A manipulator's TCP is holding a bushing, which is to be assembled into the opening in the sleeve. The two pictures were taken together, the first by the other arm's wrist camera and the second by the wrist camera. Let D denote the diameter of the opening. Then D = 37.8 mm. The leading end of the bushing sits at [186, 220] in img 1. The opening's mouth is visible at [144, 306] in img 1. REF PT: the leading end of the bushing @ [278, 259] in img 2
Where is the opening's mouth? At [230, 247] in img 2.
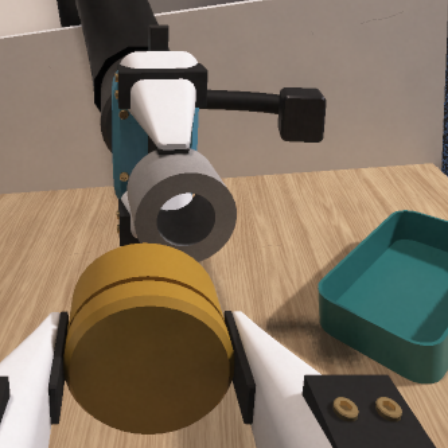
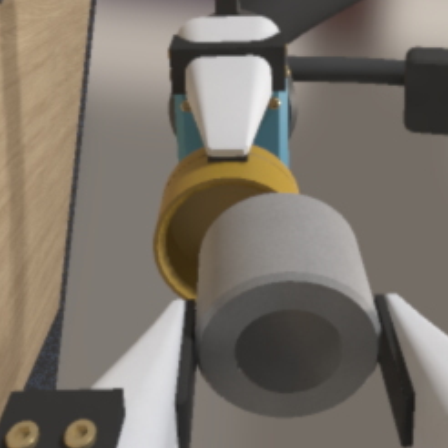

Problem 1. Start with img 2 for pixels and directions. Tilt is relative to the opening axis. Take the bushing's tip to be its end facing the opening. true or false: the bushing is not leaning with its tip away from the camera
true
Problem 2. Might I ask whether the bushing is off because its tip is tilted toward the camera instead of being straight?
Yes
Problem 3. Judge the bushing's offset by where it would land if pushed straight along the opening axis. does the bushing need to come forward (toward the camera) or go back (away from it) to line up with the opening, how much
back, 16.5 mm
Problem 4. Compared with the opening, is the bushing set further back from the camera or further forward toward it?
Further forward
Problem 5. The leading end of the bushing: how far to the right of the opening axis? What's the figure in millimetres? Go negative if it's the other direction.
12.5
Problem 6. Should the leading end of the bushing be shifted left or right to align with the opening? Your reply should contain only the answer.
left
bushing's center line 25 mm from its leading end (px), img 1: [171, 187]
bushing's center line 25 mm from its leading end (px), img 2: [288, 350]
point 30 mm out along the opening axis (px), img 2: [228, 324]
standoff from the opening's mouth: 29.1 mm
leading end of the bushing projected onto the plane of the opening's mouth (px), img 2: [272, 194]
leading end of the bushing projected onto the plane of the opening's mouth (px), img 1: [199, 271]
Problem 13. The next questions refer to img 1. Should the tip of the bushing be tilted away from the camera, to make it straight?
No
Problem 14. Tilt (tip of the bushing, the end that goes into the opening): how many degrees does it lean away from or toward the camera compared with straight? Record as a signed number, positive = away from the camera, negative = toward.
2°
